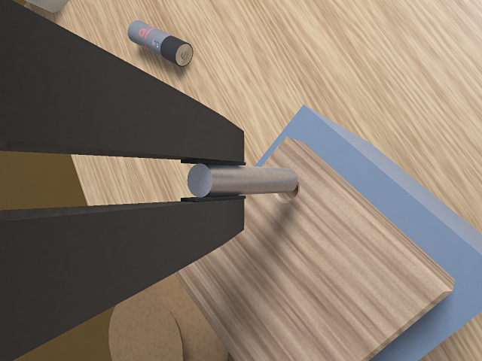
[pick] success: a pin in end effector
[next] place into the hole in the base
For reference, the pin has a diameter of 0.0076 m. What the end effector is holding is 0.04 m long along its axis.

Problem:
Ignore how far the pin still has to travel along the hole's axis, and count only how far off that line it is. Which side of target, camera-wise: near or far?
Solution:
Near.

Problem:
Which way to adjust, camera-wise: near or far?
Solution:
Far.

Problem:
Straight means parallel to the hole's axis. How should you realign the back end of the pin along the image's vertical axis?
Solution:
Tilt it up

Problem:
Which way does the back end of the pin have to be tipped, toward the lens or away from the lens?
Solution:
Toward the lens

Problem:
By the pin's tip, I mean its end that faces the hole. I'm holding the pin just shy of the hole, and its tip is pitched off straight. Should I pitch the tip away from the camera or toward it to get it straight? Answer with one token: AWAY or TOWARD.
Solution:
AWAY
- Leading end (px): (286, 180)
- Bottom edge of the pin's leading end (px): (286, 192)
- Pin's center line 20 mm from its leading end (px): (250, 180)
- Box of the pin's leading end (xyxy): [276, 168, 297, 192]
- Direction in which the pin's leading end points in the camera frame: [0.59, 0.00, 0.81]
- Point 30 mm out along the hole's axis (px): (238, 185)
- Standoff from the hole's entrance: 0.009 m
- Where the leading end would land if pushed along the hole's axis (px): (298, 181)
